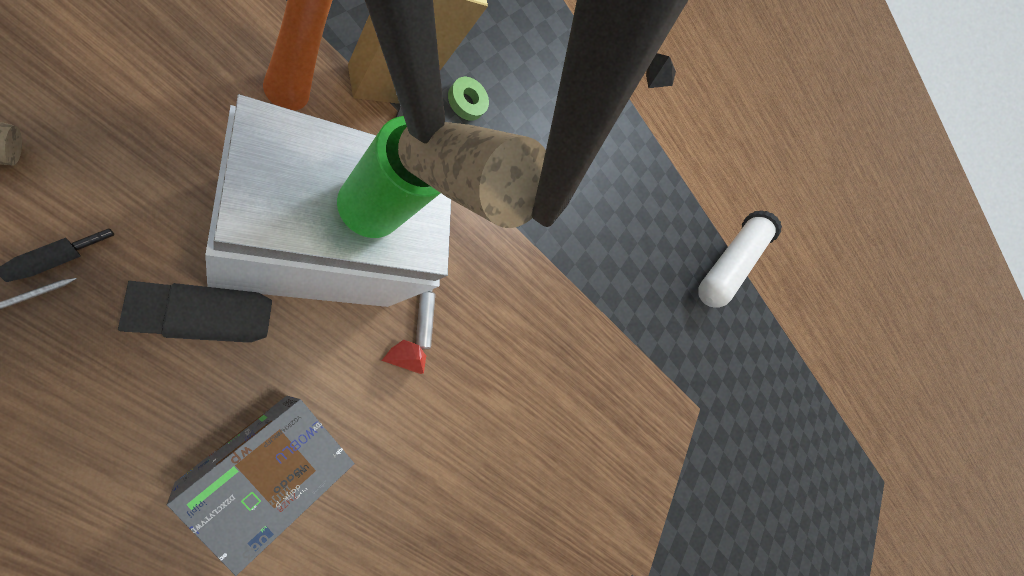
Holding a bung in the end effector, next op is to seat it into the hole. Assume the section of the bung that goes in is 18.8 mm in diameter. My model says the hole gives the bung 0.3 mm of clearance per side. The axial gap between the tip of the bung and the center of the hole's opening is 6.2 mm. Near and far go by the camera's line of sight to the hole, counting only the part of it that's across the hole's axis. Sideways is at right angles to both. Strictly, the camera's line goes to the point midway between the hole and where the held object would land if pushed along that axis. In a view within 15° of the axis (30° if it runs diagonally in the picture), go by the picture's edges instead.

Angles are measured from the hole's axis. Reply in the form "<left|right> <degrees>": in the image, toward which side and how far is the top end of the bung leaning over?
right 26

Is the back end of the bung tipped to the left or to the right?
right

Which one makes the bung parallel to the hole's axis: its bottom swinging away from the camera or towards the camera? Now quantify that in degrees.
Towards, 21°

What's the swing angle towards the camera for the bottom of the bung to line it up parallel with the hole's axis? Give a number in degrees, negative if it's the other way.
21

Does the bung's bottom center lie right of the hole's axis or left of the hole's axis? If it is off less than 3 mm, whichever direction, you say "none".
none

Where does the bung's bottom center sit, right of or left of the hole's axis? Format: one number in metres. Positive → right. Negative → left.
-0.0002

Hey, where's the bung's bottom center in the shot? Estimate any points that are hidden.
(423, 148)

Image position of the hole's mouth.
(418, 155)

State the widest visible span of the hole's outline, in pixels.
69 px

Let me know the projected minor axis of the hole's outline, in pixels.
55 px

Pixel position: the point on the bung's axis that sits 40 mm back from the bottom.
(508, 180)

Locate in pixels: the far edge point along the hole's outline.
(436, 136)

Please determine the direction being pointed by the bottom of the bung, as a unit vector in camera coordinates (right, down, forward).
[-0.60, -0.38, 0.70]

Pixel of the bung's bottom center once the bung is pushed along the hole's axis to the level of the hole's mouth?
(415, 157)

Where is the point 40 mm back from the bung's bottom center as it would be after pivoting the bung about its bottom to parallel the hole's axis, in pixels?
(497, 69)
